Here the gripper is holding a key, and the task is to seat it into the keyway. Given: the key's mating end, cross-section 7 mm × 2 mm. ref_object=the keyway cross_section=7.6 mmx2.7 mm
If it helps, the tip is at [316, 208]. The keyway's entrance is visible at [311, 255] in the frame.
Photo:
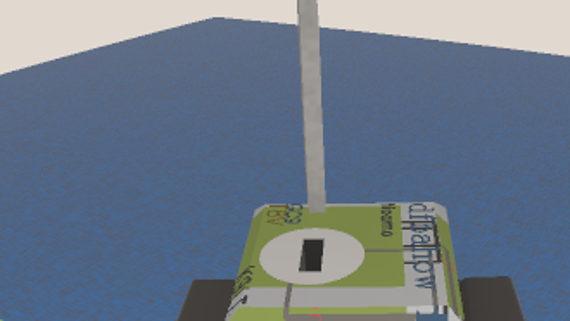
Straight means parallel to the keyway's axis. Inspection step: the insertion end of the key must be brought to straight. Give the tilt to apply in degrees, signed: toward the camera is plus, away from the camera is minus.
-2°
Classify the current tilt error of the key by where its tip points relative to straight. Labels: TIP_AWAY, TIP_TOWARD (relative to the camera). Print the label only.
TIP_TOWARD
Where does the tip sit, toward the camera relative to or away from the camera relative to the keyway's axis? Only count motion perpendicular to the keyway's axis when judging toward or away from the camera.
Away
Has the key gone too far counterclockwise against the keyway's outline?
Yes
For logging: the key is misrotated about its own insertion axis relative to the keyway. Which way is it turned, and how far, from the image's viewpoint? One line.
counterclockwise 8 degrees
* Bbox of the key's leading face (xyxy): [307, 204, 325, 213]
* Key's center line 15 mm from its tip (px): [311, 90]
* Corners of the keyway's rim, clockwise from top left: [303, 239], [324, 238], [320, 272], [298, 272]
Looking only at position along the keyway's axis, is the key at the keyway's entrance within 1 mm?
No
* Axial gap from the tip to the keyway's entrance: 5.9 mm
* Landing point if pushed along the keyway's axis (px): [319, 250]
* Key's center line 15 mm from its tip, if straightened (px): [310, 92]
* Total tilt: 2 degrees
